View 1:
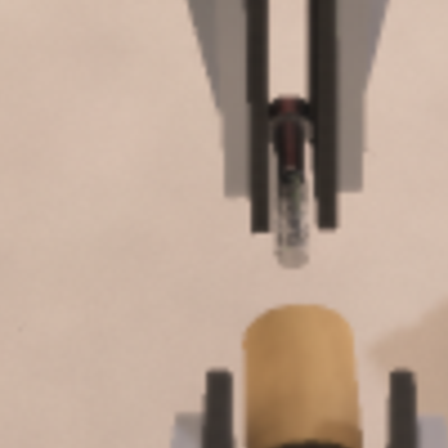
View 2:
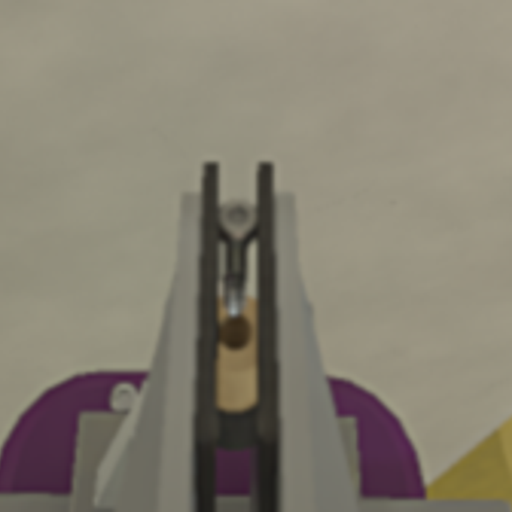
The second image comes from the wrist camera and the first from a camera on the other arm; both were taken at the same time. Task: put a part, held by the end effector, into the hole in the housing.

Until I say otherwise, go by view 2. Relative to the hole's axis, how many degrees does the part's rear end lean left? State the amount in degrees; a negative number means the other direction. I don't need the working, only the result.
-1
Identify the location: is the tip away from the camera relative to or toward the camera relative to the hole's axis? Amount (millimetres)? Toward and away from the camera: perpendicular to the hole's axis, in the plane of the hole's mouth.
0 mm
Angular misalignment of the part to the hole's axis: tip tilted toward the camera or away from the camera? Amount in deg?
Toward, 4 degrees
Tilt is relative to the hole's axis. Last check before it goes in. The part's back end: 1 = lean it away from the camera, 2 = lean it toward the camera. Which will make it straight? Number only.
2
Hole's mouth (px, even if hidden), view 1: [298, 340]
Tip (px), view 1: [292, 258]
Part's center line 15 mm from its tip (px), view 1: [289, 138]
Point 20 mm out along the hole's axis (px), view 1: [287, 157]
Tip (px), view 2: [234, 302]
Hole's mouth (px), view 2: [235, 331]
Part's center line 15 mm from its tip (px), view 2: [237, 234]
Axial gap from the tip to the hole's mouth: 8 mm
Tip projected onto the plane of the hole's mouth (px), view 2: [234, 331]
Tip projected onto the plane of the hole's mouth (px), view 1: [297, 339]
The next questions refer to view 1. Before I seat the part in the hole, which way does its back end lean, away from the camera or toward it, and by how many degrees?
Away from the camera, by 4 degrees.
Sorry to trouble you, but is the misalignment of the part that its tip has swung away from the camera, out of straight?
No
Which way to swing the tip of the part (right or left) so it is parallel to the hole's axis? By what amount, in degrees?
Right, 1 degree
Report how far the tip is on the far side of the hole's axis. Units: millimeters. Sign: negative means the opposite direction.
0
